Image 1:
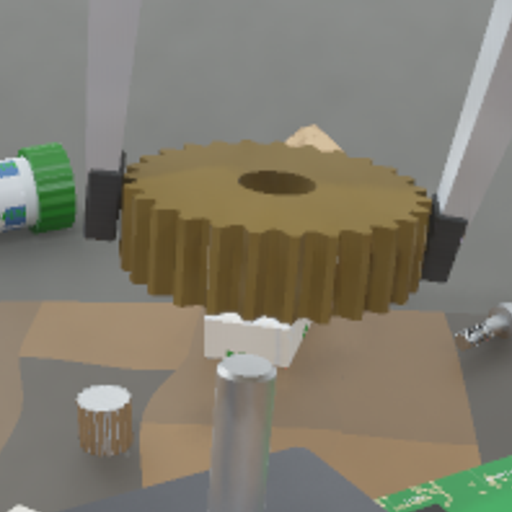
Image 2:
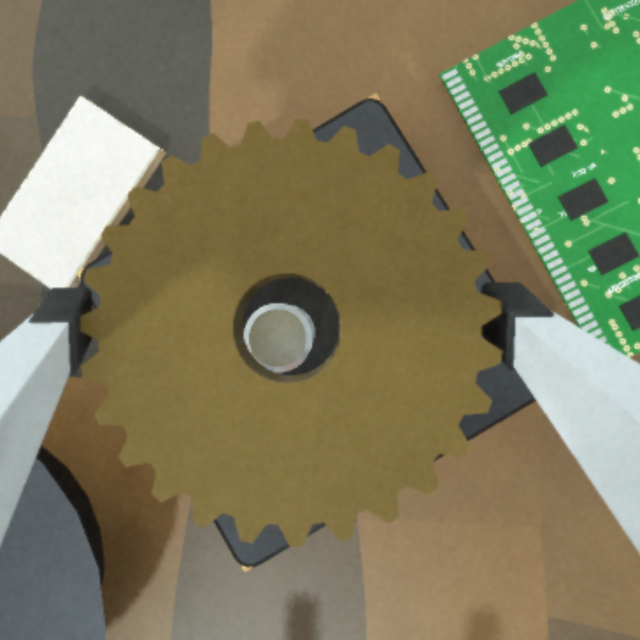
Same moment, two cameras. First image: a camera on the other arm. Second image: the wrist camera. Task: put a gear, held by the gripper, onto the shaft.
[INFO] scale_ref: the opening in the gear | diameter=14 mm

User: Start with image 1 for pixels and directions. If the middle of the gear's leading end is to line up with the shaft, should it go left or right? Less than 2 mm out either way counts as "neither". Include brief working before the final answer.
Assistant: Leading end at [270, 263], shaft at [247, 364]
Gap along the axis ≈ 19.9 mm
Pushed straight on, it lands at [261, 360]
Its miss has a component of 14.3 px right
Scale that way ≈ 5.32 px/mm
Offset = 14.3 / 5.32 = 2.7 mm
Answer: left
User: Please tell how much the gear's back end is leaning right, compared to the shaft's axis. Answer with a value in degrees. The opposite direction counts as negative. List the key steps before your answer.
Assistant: Leading end at [270, 263]
10 mm back along its center line: [274, 212]
If it were straight, that would be at [274, 212]
The difference has a component of 0.0 px left
At about 5.62 px/mm, that's 0.0 / 5.62 = 0.0 mm
Its back end leans asin(0.0 / 10) = 0° that way
Answer: 0
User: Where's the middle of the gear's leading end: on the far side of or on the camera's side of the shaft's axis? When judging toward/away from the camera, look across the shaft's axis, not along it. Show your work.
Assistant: Leading end at [270, 263], shaft at [247, 364]
Gap along the axis ≈ 19.9 mm
Pushed straight on, it lands at [261, 360]
Its miss has a component of 5.6 px away from the camera
Scale that way ≈ 2.3 px/mm
Offset = 5.6 / 2.3 = 2.4 mm
Answer: far side
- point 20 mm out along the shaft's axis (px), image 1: [255, 266]
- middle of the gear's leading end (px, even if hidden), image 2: [290, 326]
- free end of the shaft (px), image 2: [277, 337]
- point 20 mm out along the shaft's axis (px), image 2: [271, 341]
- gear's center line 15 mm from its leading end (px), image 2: [287, 327]
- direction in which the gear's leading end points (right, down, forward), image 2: [0.08, 0.11, 0.99]
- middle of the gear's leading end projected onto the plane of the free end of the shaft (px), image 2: [295, 324]
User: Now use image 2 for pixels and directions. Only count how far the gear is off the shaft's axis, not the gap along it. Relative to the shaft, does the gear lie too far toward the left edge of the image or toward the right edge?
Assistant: It lies too far toward the right edge.
